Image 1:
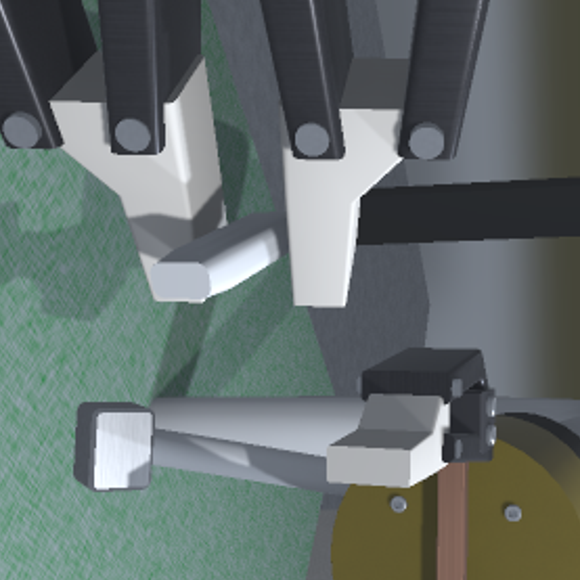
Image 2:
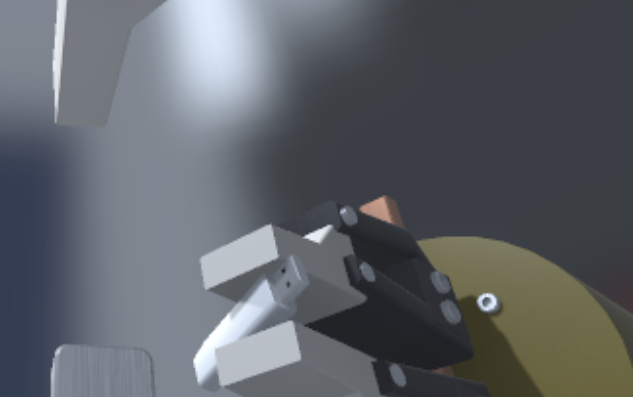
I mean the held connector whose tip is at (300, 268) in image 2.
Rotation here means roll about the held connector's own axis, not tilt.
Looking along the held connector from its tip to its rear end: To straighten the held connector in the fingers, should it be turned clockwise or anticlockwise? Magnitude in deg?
anticlockwise, 6°

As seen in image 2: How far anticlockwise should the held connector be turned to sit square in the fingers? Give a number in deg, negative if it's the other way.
6
